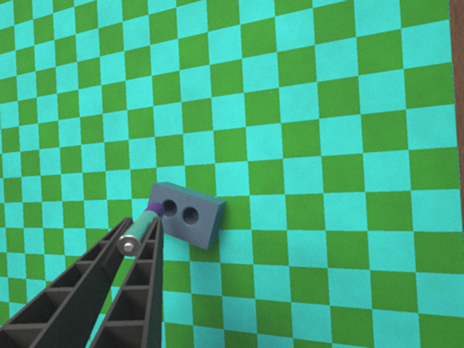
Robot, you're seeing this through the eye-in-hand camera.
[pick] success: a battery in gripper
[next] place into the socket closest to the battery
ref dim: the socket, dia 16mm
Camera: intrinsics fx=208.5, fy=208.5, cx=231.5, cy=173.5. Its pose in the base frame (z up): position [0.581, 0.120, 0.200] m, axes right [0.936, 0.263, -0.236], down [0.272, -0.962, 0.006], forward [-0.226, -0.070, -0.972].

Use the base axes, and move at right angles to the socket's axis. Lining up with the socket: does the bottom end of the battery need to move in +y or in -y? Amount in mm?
-y, 3.8 mm

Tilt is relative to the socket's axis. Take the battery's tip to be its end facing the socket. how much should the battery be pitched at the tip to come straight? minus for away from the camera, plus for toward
+11°

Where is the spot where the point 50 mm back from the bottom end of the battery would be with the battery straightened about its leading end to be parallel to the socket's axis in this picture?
[105, 225]

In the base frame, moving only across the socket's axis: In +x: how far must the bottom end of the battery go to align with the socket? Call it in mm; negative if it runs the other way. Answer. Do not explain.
-1.9

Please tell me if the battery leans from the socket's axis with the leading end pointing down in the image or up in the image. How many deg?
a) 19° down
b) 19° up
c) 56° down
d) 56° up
b

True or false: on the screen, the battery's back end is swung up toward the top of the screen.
False

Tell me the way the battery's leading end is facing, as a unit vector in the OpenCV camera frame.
[-0.04, -0.26, 0.97]

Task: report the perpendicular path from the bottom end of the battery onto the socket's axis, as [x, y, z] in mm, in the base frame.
[-1.9, -3.8, 0.0]

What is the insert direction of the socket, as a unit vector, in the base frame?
[0.00, 0.00, -1.00]

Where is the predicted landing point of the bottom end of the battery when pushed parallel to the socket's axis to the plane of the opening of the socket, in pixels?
[171, 205]

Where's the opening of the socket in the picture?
[168, 208]

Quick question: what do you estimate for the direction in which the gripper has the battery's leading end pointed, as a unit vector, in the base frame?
[-0.32, 0.17, -0.93]

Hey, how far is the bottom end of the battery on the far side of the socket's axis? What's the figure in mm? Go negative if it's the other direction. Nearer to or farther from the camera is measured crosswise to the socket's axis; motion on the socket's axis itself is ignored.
-3.7

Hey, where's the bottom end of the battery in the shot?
[156, 210]

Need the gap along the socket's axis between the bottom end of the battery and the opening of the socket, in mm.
23.8 mm
